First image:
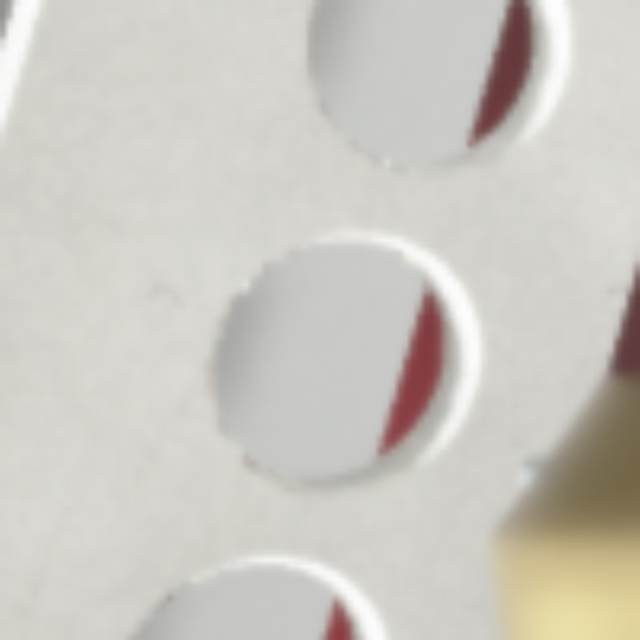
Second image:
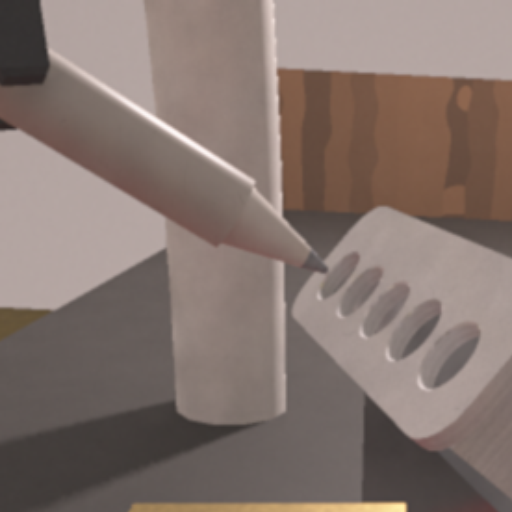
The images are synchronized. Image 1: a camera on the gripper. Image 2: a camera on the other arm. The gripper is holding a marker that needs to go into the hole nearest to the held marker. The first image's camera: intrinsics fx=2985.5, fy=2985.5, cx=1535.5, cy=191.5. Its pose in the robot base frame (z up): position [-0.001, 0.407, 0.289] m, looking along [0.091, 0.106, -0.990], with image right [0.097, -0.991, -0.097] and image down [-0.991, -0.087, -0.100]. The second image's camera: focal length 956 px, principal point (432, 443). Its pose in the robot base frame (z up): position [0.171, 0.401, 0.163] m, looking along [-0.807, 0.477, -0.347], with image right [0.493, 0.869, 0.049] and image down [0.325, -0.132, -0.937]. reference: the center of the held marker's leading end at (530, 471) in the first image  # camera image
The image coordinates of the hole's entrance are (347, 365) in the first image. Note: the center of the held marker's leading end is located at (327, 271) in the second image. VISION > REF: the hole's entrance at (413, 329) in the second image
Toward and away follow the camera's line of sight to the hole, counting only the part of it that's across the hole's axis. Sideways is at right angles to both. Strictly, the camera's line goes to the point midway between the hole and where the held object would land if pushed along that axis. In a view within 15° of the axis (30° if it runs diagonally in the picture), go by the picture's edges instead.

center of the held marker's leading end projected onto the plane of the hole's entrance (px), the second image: (402, 337)
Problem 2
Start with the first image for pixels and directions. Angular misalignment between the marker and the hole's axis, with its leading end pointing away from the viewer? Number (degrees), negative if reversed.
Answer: -10.0
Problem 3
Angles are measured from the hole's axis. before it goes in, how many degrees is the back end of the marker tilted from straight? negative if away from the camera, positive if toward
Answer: -10.0°
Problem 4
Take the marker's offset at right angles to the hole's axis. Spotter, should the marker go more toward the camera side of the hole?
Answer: Yes
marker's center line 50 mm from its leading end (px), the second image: (94, 126)
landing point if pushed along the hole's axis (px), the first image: (380, 403)
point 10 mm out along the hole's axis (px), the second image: (380, 300)
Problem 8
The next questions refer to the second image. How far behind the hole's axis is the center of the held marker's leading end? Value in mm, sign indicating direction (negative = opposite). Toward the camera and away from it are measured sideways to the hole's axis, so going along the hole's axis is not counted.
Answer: 1.8
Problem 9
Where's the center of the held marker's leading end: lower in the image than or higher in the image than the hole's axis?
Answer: lower
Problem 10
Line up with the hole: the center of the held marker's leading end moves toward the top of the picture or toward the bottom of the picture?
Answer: up
